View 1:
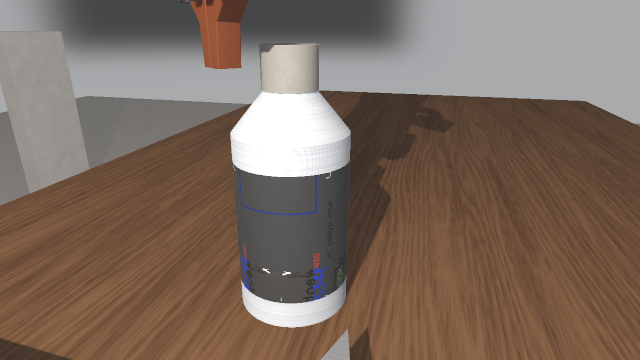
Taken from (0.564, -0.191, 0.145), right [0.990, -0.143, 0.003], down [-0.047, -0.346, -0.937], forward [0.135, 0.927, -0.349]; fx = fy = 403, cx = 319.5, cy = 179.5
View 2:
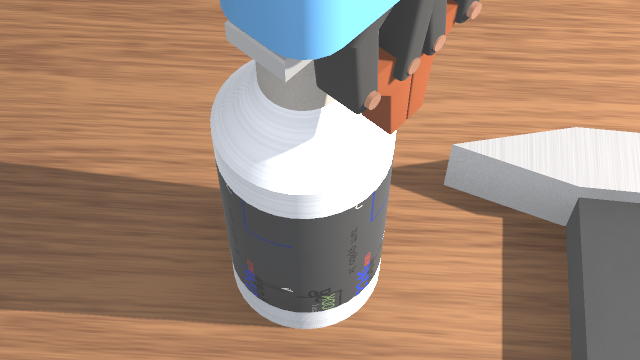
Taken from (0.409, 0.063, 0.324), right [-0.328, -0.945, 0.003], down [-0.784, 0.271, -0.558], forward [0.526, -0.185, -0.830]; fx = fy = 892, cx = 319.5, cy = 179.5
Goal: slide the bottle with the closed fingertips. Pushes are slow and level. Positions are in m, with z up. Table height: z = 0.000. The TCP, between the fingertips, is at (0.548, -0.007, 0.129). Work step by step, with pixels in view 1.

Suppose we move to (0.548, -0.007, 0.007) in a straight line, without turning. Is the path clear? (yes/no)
Path of the gripper's tip: (222, 67) to (241, 303)
Height above the table: 0.129 m to 0.007 m
After 0.031 m, a finger hits the bottle at (241, 137).
Answer: no
